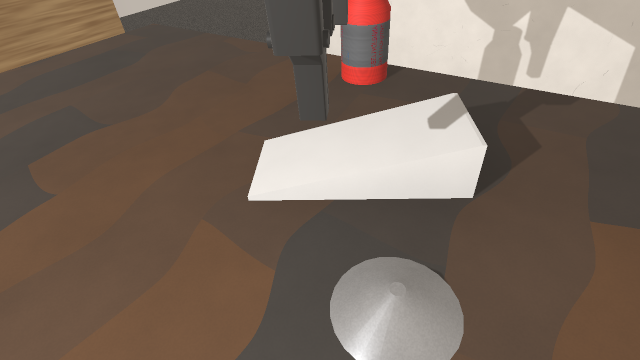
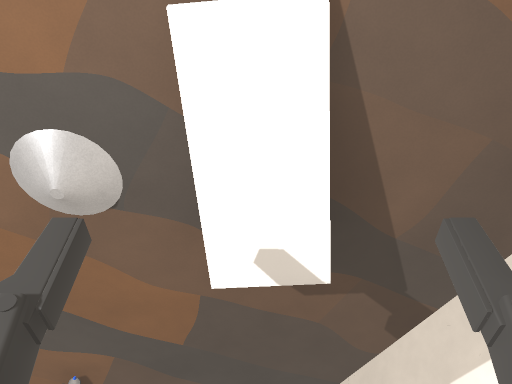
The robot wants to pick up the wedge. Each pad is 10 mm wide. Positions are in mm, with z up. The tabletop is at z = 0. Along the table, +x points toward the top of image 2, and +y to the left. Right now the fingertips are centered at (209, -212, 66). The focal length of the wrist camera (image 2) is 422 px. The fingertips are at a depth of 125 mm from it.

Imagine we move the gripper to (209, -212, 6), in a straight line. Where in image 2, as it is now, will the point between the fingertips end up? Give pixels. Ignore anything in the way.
(262, 122)

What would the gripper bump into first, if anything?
Nothing
